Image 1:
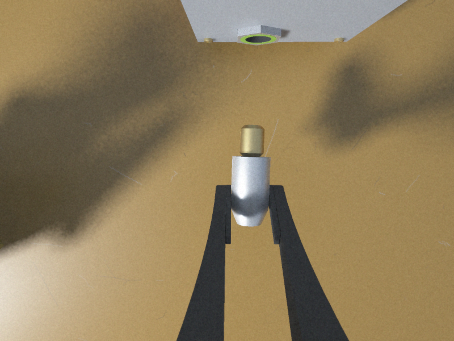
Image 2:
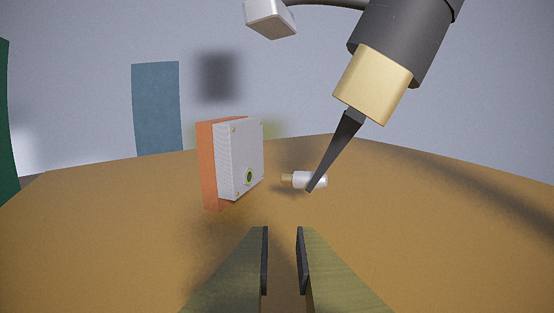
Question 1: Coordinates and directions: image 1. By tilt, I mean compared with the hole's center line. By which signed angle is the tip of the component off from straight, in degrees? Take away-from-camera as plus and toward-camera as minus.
+5°

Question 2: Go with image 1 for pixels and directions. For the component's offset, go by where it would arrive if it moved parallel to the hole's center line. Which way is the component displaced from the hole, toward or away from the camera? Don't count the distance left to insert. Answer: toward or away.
toward

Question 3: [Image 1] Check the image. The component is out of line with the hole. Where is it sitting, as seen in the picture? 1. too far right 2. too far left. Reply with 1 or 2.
2
